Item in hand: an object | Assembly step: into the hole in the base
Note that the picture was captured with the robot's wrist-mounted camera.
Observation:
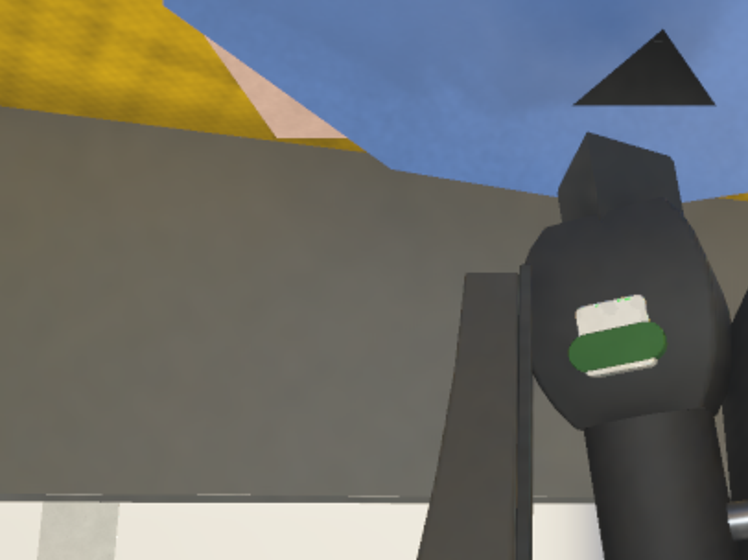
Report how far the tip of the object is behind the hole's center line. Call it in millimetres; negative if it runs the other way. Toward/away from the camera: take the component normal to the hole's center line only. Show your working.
Tip at [604, 159], hole at [649, 82]
Gap along the axis ≈ 7.6 mm
Pushed straight in, it lands at [603, 86]
Its miss has a component of 1.0 px away from the viewer
Scale that way ≈ 5.55 px/mm
Offset = 1.0 / 5.55 = 0.2 mm
Answer: 0.2
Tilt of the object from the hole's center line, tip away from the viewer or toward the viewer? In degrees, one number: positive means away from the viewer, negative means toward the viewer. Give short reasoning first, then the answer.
If it were straight, the object would be seen about 65° from end-on
It's seen about 66° from end-on
Its tail end leans 66 - 65 = 1° away from the viewer, so its tip points toward the viewer
Answer: -1
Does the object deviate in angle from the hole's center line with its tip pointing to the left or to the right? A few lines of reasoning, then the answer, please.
Tip at [604, 159]
30 mm back along its center line: [658, 469]
If it were straight, that would be at [609, 472]
The difference has a component of 49.3 px to the right
At about 11.17 px/mm, that's 49.3 / 11.17 = 4.4 mm
Its tail end leans asin(4.4 / 30) = 8° that way, so its tip points to the left
Answer: Left
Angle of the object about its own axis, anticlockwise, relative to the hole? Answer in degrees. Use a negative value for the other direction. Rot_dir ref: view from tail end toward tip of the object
19
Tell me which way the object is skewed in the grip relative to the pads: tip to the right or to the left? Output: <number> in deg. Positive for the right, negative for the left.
-9
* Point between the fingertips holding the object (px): [633, 312]
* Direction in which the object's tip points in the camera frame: [-0.15, -0.98, 0.15]
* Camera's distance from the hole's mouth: 8.1 cm
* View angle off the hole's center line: 60 degrees
